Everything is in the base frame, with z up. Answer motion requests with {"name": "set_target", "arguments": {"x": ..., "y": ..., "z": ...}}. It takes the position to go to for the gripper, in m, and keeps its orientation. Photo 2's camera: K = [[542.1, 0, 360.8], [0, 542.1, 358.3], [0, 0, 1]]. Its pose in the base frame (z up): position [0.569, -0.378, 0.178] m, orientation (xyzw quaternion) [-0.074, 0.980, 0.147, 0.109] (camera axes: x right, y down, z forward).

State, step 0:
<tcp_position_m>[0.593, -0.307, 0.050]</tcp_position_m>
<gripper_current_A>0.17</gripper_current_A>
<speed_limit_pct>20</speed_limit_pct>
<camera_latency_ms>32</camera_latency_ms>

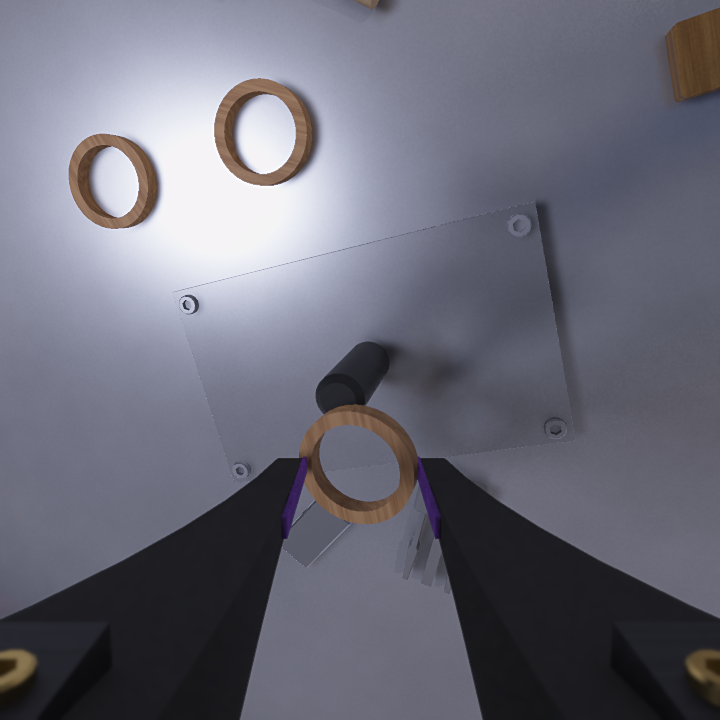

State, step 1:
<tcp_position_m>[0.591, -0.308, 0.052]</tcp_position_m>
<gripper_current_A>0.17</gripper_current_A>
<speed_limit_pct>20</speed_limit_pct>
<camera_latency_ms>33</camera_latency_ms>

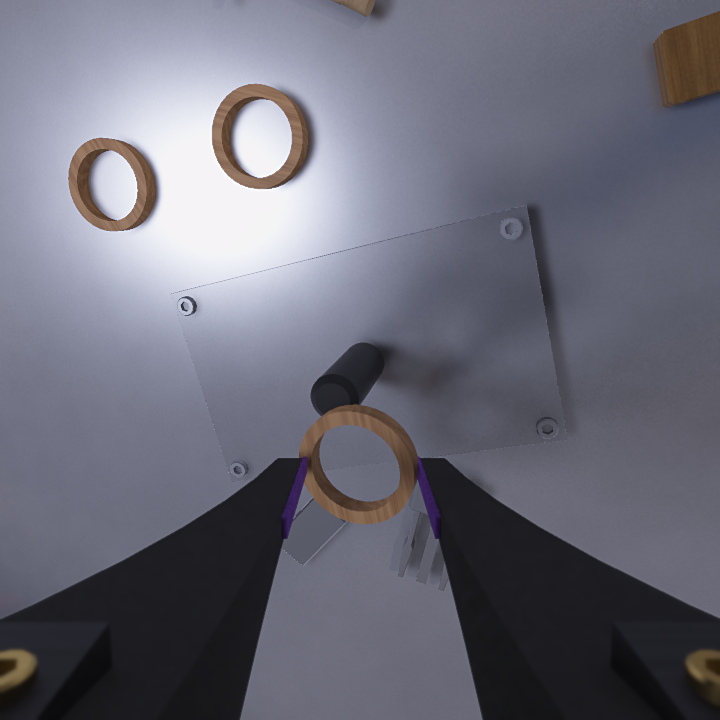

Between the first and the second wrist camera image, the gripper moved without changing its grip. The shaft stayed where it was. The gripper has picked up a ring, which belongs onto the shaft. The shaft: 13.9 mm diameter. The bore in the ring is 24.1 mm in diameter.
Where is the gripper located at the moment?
[0.591, -0.308, 0.052]
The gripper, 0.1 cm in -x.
{"name": "set_target", "arguments": {"x": 0.590, "y": -0.308, "z": 0.052}}
